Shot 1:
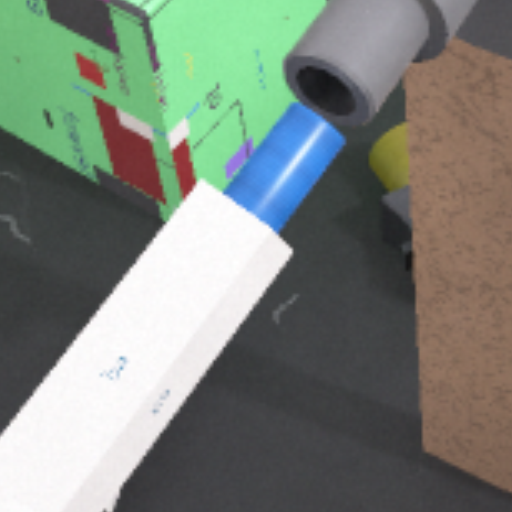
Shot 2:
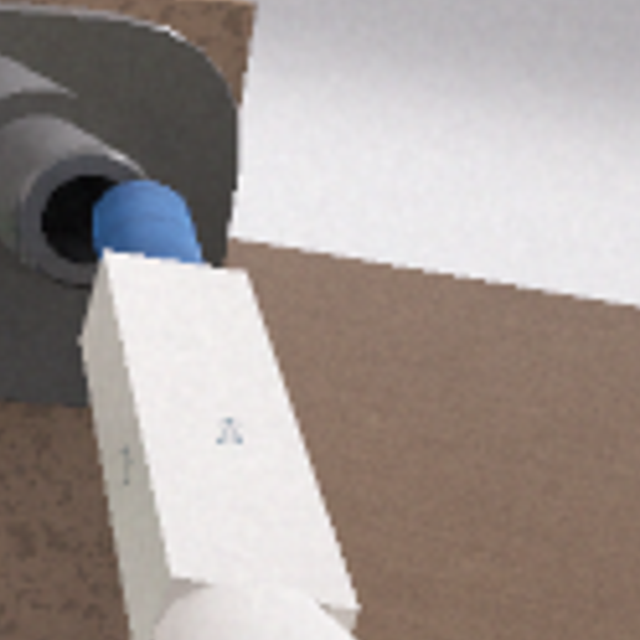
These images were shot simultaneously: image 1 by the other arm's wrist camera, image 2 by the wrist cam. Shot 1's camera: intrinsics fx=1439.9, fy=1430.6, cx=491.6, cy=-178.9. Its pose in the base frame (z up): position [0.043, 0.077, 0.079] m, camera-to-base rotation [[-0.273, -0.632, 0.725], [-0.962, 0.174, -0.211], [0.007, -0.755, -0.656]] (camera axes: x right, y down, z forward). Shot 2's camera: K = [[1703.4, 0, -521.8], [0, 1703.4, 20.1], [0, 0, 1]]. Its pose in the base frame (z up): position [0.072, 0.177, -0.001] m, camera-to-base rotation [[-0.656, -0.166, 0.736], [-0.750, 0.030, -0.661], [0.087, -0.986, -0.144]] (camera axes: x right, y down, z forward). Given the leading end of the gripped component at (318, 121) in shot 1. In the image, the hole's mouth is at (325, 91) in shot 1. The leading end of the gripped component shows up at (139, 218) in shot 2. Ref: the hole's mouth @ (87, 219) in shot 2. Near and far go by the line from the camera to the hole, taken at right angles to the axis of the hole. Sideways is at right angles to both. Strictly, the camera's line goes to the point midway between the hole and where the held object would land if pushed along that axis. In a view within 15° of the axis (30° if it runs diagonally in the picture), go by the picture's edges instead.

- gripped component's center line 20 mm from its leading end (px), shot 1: (174, 313)
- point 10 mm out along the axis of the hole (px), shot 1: (267, 172)
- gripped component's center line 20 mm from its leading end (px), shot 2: (186, 409)
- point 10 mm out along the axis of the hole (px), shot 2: (143, 261)
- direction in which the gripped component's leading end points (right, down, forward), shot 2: [0.21, -0.43, 0.88]
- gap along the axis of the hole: 0.0041 m
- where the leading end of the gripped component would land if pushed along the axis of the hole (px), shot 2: (116, 203)
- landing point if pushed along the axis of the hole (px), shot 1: (341, 89)
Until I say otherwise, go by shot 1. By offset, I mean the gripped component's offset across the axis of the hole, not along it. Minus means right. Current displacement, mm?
-1.1 mm
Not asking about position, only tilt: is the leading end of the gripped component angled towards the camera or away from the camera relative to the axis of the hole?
towards
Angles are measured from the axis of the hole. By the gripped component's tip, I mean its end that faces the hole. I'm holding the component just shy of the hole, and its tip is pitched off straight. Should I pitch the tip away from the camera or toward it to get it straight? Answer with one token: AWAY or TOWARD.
AWAY
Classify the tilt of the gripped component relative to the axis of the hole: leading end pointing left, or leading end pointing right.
right
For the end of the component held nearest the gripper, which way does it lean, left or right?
left
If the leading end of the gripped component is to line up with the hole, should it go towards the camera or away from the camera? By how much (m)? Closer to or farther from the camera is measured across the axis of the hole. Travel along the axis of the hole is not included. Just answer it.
0.0020 m away
